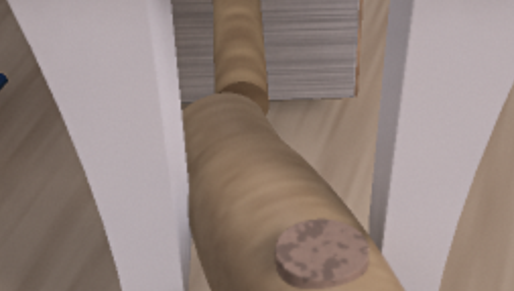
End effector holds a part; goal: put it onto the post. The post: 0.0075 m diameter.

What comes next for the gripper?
Tilt the part's rear end 18° left, pivoting on its leading end. Shift the part 3.6 mm right and 3.9 mm farther from the camera. Then guide it straight on.
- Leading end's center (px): (215, 139)
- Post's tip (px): (242, 105)
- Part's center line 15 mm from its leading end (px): (256, 209)
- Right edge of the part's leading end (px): (266, 128)
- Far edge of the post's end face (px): (242, 128)
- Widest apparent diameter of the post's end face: 55 px
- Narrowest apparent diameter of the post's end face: 46 px
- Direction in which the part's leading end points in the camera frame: [-0.36, -0.65, 0.67]
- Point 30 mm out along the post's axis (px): (249, 249)
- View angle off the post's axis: 34°
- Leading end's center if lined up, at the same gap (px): (245, 163)
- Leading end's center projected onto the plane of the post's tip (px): (214, 81)
